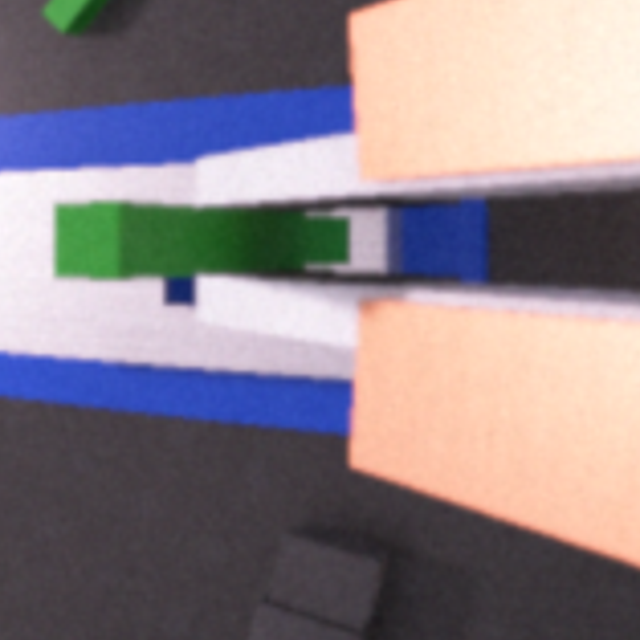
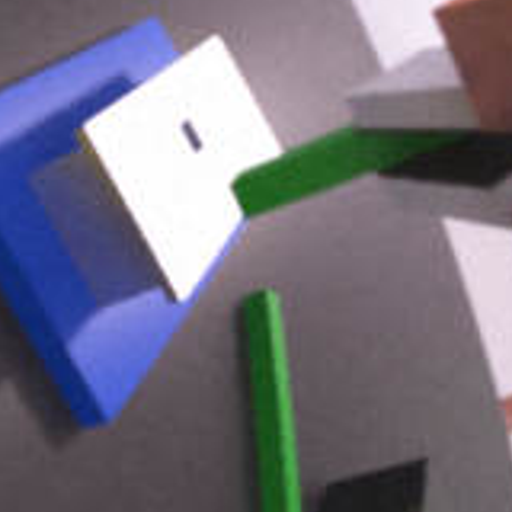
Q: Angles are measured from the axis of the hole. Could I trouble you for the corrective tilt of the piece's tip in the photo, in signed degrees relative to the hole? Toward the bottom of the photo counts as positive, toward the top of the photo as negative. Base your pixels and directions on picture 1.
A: -2°

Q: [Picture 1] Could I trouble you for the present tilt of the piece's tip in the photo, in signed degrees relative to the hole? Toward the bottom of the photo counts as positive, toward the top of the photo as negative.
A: +2°

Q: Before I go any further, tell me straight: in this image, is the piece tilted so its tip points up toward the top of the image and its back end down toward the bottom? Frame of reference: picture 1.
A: No

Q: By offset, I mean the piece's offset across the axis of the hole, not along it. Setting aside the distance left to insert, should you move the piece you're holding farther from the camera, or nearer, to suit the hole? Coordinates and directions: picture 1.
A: Farther

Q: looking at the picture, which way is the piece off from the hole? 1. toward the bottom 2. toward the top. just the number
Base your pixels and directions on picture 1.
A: 2

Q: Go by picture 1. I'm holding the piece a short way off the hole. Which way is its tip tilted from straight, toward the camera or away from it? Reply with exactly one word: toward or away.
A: away

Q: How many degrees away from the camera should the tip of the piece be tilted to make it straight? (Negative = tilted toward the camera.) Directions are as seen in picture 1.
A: -2°

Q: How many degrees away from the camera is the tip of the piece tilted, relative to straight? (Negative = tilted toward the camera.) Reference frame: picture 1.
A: 2°
